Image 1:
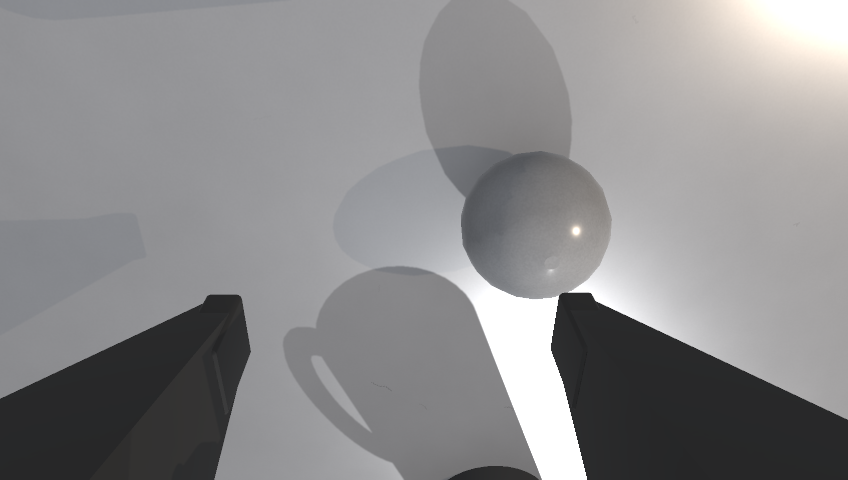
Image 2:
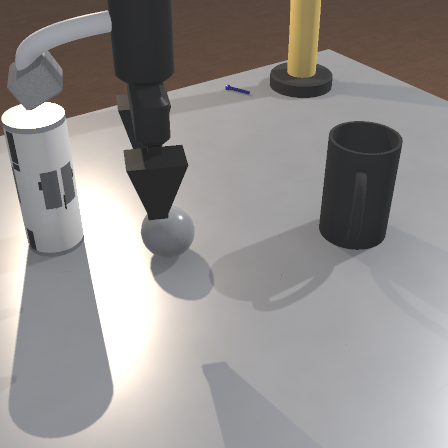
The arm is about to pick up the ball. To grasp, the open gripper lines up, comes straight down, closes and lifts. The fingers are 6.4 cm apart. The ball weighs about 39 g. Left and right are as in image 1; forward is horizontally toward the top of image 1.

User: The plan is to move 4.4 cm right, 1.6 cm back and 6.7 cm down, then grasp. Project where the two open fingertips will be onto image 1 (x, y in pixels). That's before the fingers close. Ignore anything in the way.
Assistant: (438, 236) and (628, 235)

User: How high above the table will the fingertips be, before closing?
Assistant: 3.1 cm

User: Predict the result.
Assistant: It's held firmly, and lifts cleanly.

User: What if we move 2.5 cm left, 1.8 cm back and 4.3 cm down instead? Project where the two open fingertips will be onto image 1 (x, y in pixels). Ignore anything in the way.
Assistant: (208, 285) and (427, 284)

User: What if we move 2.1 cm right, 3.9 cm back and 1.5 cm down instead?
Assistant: (363, 404) and (600, 401)

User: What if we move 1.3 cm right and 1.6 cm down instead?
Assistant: (320, 281) and (591, 280)

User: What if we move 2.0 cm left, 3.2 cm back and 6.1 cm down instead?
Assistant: (247, 289) and (438, 288)
